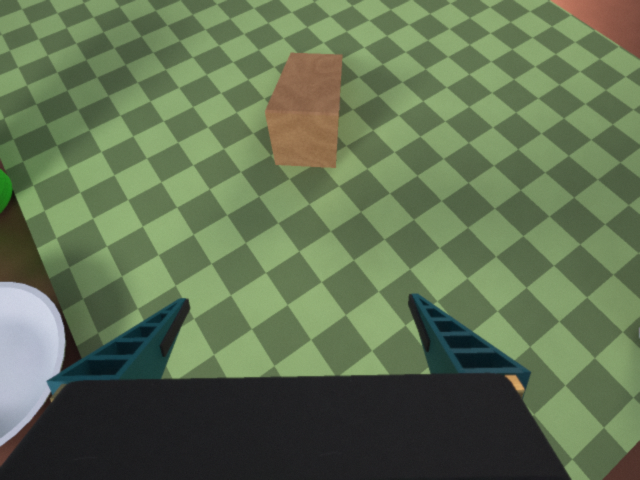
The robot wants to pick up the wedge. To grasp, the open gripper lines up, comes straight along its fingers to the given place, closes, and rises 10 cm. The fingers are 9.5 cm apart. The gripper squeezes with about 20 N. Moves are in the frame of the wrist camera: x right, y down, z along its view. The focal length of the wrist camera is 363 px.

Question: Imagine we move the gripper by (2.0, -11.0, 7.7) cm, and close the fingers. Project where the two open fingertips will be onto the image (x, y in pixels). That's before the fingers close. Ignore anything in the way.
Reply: (263, 112) and (410, 109)

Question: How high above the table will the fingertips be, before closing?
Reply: 2.3 cm

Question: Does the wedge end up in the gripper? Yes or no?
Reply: Yes

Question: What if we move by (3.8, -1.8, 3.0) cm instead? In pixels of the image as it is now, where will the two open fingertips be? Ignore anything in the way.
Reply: (283, 258) and (467, 255)
